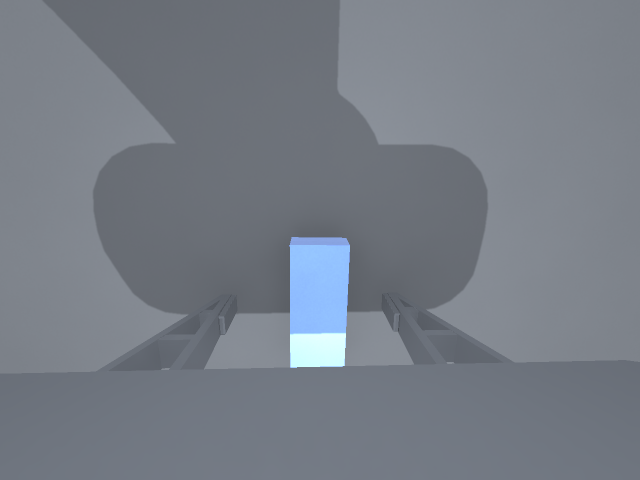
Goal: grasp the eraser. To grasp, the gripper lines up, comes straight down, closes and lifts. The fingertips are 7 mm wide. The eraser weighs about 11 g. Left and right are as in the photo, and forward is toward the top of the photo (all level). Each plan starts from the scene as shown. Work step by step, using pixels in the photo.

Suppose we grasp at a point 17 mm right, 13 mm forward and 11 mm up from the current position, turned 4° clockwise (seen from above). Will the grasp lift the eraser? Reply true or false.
Open fingertips: (275, 276) and (437, 285)
Their height above the table: 15 mm
Way in: clear.
Between the pads: nothing. They close 3 mm short of it.
Answer: false

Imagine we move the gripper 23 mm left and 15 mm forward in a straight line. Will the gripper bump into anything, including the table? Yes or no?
Path of the gripper's tip: (310, 301) to (249, 266)
Height above the table: 4 mm to 4 mm
After 19 mm, a finger hits the eraser at (347, 276).
Answer: Yes

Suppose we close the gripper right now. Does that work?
Open fingertips: (237, 302) and (381, 300)
Their height above the table: 4 mm
Way in: clear.
The fingers overlap it by 8 mm from their tips.
Width at the pads: 20 mm
Once gripped, the pads press on it head-on.
Weight: about 11 g
Center of mass: (318, 306), 1 mm horizontally from the middle of where it's gripped
The pads can hold that.
Answer: Yes

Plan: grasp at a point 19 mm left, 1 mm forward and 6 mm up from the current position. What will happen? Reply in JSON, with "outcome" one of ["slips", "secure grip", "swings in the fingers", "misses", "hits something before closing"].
Open fingertips: (182, 307) and (336, 304)
Their height above the table: 10 mm
Way in: a finger hits the eraser at (340, 299).
Answer: {"outcome": "hits something before closing"}

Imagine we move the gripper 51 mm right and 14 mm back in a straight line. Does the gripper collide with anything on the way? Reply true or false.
Path of the gripper's tip: (310, 301) to (432, 329)
Height above the table: 4 mm to 4 mm
After 24 mm, a finger hits the eraser at (292, 332).
Answer: true

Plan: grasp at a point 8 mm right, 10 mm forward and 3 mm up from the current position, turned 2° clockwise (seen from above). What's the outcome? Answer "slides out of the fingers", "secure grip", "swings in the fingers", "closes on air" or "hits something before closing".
Open fingertips: (254, 278) and (404, 283)
Their height above the table: 7 mm
Way in: clear.
The fingers overlap it by 5 mm from their tips.
Width at the pads: 21 mm
Once gripped, the pads press on it head-on.
Weight: about 11 g
Center of mass: (318, 306), 11 mm horizontally from the middle of where it's gripped
The pads can hold that.
Answer: secure grip
